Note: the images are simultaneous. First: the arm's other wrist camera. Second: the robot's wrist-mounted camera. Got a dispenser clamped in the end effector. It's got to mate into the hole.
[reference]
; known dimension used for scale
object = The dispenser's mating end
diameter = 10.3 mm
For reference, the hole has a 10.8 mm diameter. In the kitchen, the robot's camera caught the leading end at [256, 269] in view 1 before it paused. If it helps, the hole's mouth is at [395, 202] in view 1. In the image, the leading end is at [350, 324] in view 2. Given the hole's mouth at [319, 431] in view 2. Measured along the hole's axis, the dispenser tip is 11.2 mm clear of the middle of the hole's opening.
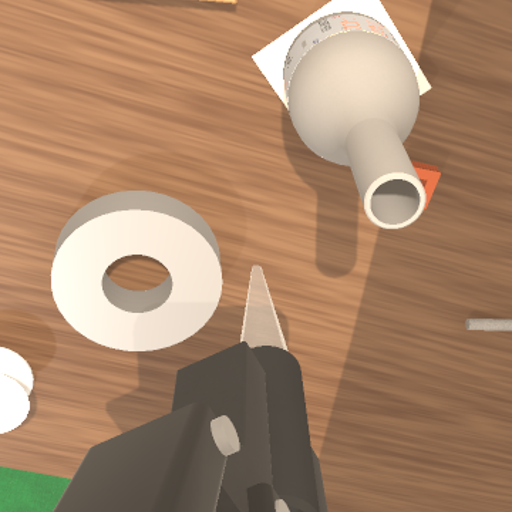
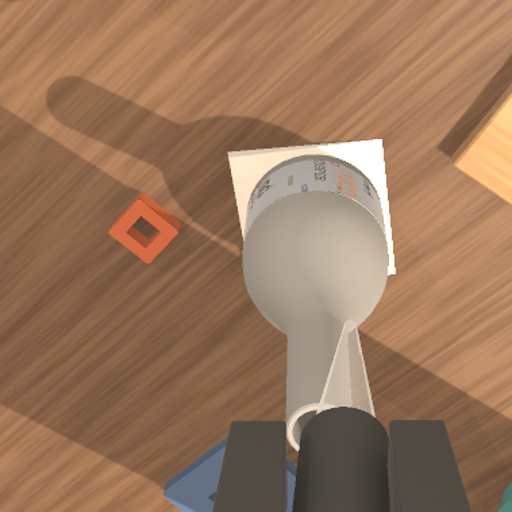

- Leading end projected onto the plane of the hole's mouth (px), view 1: [254, 244]
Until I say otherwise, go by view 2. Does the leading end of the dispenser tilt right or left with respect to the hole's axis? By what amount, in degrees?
Right, 4°
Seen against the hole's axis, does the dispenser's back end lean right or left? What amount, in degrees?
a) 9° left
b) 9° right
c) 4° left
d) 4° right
c
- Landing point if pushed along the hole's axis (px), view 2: [348, 292]
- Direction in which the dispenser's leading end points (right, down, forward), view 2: [0.05, -0.49, 0.87]
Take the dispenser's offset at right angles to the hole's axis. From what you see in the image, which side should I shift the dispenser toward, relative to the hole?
The left
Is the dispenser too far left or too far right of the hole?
right
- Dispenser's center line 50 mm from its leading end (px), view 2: [341, 509]
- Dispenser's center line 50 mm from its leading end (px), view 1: [269, 432]
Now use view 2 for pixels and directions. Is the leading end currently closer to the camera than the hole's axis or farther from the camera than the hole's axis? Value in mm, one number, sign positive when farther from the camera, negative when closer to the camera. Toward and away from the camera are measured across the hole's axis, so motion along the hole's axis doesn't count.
-31.1
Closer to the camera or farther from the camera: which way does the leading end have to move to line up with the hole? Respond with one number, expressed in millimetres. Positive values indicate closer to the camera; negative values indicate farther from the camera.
-31.1
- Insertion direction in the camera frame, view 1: [-0.01, -0.51, 0.86]
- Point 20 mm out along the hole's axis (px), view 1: [412, 244]
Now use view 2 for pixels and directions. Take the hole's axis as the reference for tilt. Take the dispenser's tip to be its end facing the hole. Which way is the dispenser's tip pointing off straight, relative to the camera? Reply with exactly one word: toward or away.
away
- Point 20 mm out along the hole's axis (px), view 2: [321, 498]
